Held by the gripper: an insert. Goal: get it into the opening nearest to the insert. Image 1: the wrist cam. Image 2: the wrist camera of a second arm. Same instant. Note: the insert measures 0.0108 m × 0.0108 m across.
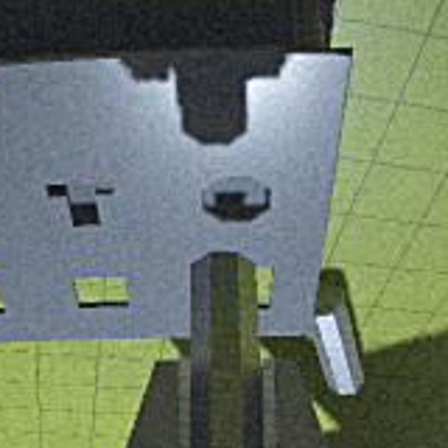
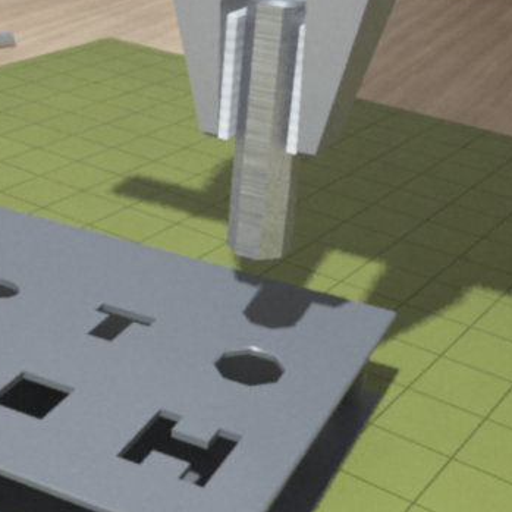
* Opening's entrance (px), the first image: (236,200)
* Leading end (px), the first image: (223,268)
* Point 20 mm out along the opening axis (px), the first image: (240,286)
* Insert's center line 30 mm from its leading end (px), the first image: (225,427)
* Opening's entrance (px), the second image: (250,365)
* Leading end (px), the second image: (258,250)
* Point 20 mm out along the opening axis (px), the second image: (260,269)
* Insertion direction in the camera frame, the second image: [-0.05, 0.87, 0.49]
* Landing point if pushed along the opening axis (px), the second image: (248,346)
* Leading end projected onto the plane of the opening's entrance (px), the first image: (220,179)
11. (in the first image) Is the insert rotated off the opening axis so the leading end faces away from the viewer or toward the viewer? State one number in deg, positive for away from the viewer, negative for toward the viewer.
+1
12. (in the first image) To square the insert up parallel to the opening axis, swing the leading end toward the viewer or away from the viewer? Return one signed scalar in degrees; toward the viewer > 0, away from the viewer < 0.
+1
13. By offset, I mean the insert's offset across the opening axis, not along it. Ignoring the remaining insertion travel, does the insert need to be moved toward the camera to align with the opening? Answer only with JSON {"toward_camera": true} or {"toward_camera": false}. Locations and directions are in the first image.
{"toward_camera": false}
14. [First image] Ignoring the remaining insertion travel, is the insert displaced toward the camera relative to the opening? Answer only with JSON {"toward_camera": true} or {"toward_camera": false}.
{"toward_camera": true}
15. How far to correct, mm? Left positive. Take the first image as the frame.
-3 mm
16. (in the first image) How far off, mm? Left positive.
3 mm
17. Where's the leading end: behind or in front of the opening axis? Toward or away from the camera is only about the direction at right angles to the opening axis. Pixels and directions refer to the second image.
Behind
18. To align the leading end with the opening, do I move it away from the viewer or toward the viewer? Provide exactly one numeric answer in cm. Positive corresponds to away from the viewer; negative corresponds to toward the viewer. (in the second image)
-0.7
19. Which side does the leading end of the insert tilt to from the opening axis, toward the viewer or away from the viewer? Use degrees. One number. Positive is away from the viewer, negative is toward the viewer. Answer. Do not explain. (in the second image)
-1
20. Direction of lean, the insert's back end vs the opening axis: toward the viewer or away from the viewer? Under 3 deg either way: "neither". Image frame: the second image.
neither
